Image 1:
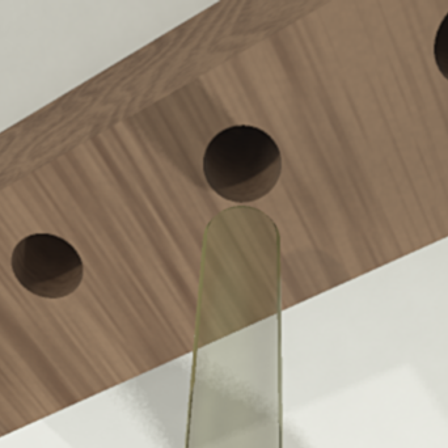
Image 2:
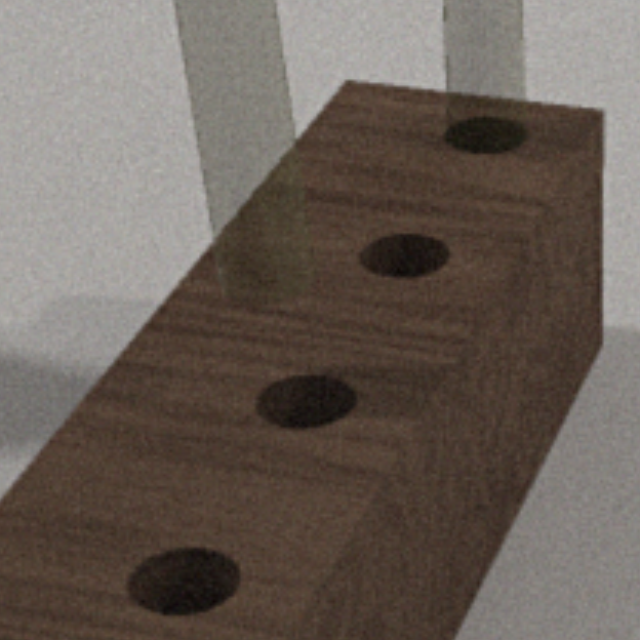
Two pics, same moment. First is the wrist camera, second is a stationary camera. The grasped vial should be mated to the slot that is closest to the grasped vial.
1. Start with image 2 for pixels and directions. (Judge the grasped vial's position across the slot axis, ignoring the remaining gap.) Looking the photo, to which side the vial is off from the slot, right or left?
Left
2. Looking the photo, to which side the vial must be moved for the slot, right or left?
Right
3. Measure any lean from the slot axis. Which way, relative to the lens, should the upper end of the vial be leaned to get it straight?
Toward the lens
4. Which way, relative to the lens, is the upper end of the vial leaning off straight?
Away from the lens
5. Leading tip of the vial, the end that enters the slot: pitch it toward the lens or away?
Away
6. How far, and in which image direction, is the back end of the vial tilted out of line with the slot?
4° to the left
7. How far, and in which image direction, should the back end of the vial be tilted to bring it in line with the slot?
4° to the right
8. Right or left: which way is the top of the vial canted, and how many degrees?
Left, 4 degrees
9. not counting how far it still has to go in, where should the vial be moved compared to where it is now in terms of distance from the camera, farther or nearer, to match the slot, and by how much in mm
nearer, 3.0 mm
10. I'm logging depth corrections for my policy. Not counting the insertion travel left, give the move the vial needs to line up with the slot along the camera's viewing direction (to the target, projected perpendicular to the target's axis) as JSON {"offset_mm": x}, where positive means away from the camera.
{"offset_mm": -3.0}
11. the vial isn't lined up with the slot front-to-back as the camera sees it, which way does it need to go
forward, toward the camera
